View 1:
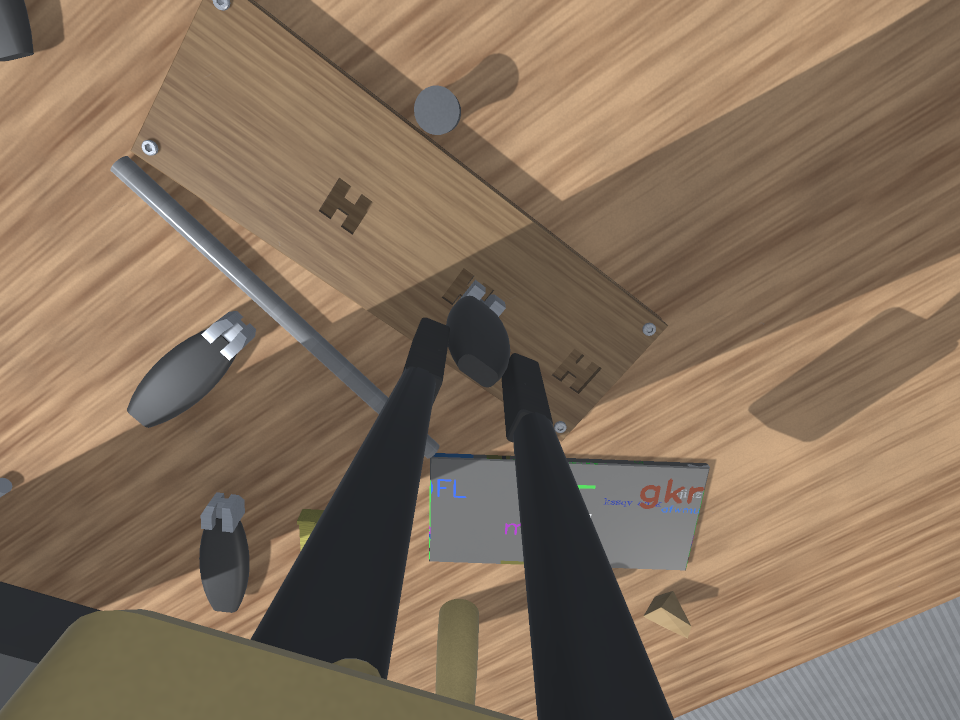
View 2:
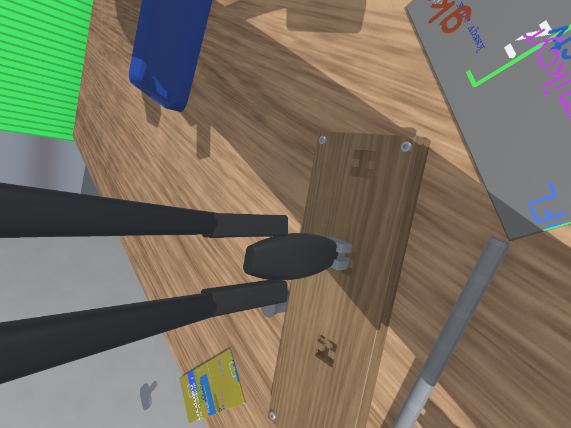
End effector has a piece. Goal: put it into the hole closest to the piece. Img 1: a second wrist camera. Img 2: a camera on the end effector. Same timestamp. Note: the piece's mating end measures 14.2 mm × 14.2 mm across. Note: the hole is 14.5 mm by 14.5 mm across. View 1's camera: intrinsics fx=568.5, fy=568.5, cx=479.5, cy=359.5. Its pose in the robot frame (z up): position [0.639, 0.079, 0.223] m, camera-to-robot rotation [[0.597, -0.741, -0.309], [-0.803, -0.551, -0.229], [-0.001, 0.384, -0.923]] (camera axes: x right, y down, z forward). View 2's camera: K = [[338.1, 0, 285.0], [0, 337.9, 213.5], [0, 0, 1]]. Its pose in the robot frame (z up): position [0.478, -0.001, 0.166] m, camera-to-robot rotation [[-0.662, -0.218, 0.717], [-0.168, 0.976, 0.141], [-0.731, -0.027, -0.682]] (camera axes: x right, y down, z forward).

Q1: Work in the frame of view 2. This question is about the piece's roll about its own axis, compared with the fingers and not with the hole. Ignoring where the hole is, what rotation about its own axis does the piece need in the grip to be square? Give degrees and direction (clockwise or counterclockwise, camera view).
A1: 15° counterclockwise
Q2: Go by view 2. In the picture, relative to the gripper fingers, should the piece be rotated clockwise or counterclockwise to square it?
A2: It should be rotated counterclockwise.
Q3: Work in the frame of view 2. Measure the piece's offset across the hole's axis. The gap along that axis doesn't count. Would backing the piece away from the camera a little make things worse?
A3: No
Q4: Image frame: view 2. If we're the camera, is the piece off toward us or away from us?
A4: toward us
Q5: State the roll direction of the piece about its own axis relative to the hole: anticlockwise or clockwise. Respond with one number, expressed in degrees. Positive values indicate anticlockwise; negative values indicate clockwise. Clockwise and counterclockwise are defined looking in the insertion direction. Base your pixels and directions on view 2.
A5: -1
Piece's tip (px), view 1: (478, 302)
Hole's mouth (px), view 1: (467, 293)
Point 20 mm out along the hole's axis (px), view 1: (466, 309)
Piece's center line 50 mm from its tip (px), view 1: (478, 350)
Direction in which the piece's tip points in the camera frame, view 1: [0.00, -0.38, 0.92]
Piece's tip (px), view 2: (343, 252)
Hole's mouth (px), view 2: (343, 260)
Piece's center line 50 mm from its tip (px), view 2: (275, 257)
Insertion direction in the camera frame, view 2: [0.73, 0.03, 0.68]
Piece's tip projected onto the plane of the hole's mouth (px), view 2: (344, 252)
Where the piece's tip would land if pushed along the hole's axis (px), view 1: (478, 301)
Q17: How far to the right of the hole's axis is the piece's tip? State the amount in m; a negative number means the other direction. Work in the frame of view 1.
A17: 0.0042
